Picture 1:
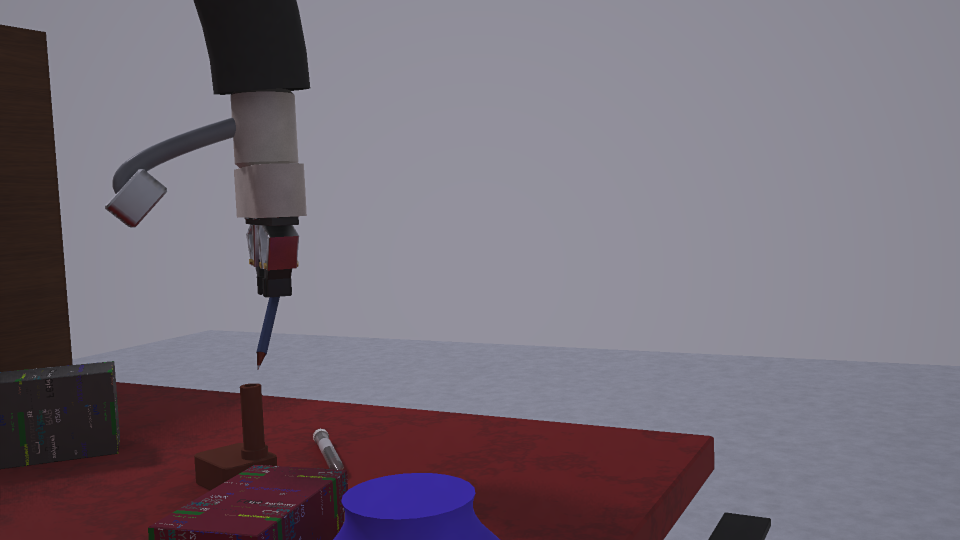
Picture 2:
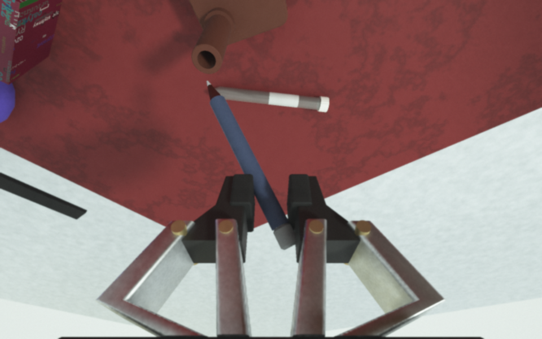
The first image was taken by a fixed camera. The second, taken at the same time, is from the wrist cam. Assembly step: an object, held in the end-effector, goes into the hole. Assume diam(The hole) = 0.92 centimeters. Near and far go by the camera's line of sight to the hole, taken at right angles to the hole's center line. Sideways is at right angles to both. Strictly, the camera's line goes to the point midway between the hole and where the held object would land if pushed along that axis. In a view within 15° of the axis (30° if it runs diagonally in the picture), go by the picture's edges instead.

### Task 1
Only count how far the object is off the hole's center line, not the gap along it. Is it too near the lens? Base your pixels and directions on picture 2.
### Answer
No

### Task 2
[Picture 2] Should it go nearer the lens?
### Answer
Yes

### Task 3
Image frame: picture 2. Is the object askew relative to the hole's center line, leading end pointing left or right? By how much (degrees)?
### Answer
Left, 34°

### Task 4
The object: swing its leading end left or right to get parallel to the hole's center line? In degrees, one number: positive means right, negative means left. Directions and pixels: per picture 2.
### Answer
34

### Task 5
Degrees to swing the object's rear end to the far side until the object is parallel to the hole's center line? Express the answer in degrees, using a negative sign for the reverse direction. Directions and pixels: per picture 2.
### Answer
-6

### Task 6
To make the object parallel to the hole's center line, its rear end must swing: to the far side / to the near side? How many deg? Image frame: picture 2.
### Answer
Near side, 6°
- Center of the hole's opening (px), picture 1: (250, 385)
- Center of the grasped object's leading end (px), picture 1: (257, 370)
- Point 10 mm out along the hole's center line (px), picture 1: (249, 371)
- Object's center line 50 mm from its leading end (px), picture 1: (272, 308)
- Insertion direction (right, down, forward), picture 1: [0.04, 1.00, 0.08]
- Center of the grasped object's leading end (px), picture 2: (207, 81)
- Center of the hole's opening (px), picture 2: (206, 59)
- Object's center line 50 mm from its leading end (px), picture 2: (250, 166)
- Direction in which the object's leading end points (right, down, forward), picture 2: [-0.45, -0.84, 0.31]
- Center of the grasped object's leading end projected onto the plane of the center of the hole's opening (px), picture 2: (210, 71)
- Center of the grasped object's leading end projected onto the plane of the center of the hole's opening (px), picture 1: (258, 384)
